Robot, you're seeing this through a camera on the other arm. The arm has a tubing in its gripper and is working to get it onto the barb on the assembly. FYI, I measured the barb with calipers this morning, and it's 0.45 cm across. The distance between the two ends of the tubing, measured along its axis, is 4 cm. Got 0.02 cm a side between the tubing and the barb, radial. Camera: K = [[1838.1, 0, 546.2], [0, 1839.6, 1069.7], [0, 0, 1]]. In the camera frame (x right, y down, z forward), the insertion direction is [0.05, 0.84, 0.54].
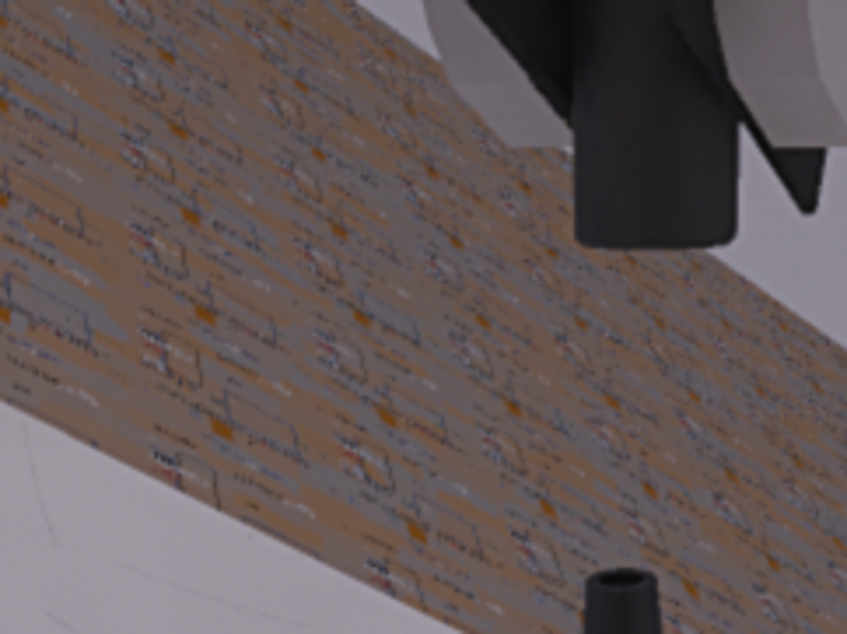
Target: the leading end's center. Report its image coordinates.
(655, 244)
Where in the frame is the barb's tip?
(621, 579)
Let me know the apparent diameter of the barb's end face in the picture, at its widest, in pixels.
71 px
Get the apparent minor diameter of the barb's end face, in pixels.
23 px
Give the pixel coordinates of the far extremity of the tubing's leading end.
(653, 238)
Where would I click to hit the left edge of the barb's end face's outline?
(585, 580)
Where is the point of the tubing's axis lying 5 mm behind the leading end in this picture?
(656, 118)
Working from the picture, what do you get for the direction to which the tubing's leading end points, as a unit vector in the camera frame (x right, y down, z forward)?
[0.01, 0.88, 0.47]
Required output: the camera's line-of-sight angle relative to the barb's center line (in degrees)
72°
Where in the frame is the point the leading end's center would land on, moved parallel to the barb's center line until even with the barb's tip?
(662, 576)
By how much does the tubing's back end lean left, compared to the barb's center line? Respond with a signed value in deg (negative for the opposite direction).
-2
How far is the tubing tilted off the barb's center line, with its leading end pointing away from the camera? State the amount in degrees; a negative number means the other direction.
-5
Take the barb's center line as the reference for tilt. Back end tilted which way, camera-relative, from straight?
Away from the camera.
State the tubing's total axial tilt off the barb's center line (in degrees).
5°
